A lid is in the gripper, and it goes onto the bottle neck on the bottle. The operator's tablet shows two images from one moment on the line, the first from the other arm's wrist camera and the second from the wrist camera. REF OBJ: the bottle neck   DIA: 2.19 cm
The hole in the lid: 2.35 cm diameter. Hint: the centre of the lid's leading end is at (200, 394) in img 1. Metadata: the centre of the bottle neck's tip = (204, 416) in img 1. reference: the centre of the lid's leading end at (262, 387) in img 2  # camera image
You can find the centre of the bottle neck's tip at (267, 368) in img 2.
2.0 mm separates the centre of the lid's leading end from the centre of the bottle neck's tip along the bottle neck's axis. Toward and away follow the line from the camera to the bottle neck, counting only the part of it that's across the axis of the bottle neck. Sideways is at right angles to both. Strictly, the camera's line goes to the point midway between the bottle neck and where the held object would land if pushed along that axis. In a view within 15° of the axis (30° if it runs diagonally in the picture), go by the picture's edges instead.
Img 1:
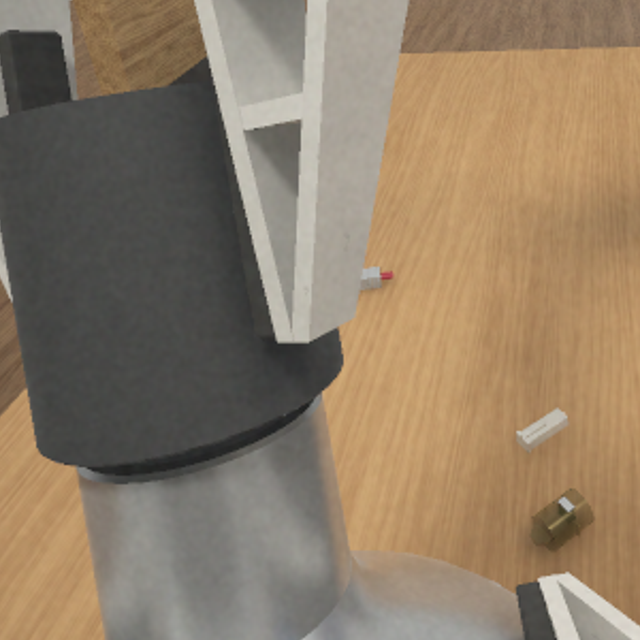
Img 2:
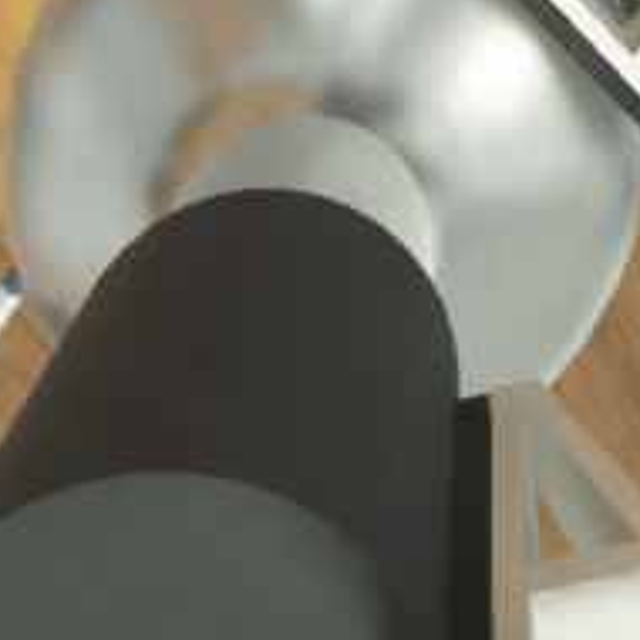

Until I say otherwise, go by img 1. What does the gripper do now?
It's lined up and straight, so push it straight on.
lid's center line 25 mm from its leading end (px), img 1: (154, 129)
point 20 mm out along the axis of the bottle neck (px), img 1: (167, 203)
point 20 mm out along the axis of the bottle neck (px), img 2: (200, 608)
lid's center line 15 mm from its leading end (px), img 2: (212, 562)
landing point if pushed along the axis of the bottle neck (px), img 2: (267, 368)
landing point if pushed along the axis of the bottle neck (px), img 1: (204, 416)
